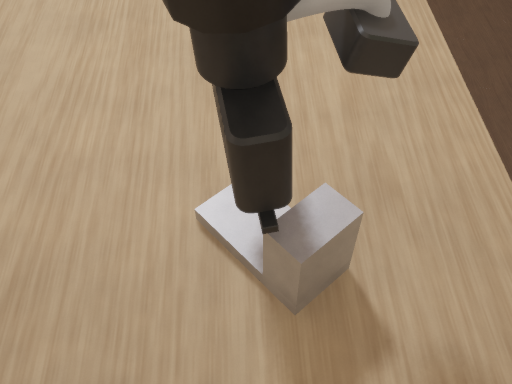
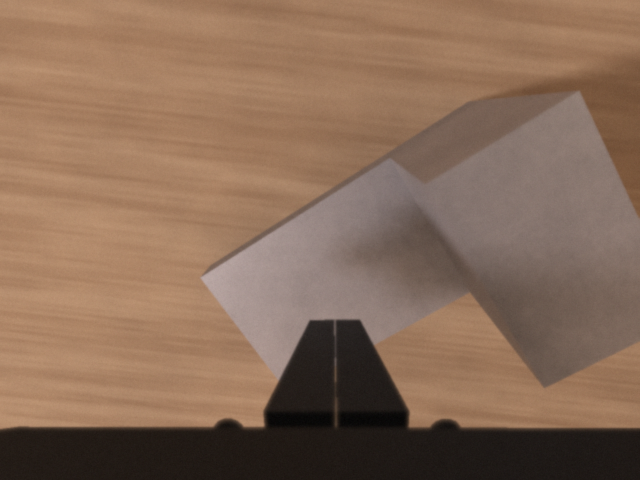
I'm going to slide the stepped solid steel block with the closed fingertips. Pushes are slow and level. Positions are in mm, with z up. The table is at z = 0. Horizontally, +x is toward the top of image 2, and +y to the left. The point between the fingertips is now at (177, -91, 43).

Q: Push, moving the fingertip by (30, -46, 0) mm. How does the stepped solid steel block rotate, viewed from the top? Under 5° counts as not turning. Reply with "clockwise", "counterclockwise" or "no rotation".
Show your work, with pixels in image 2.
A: The push goes from (334, 325) to (513, 223).
In image 2, it goes mostly right.
The center of mass is at (438, 239). Projected to the push's height, it's at (453, 257).
The push's line passes through the center of mass.
Pushing right, through the center of mass, slides it with almost no turn.
Answer: no rotation
